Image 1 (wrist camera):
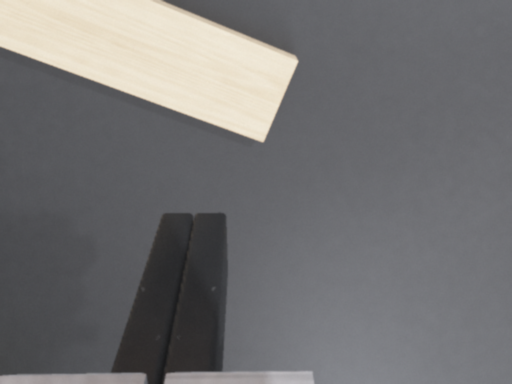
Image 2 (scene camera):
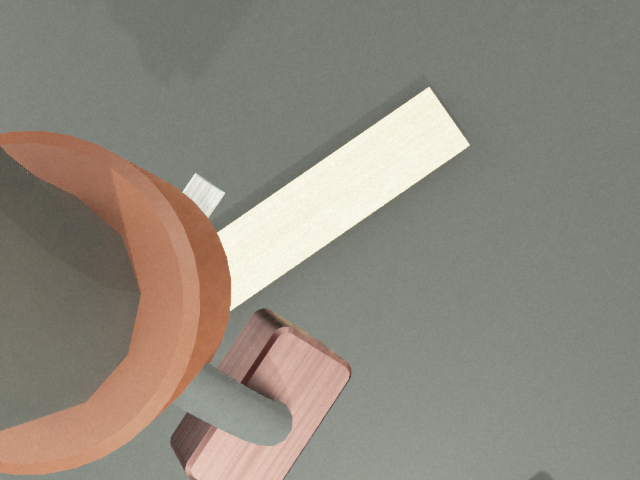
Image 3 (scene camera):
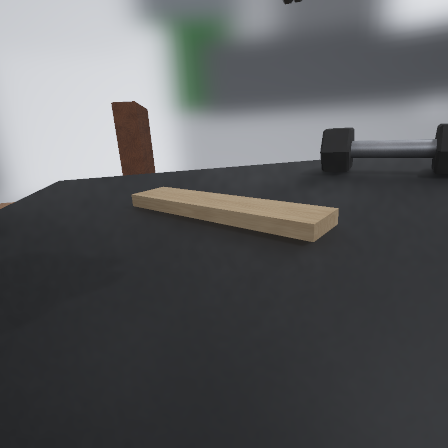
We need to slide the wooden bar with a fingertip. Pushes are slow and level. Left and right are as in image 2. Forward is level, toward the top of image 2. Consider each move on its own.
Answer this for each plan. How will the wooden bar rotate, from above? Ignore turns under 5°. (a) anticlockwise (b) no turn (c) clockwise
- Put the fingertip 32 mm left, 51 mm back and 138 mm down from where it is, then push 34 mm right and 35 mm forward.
b
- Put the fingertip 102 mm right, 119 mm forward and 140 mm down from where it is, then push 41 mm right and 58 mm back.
c
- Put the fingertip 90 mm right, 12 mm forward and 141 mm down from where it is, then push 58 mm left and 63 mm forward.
a
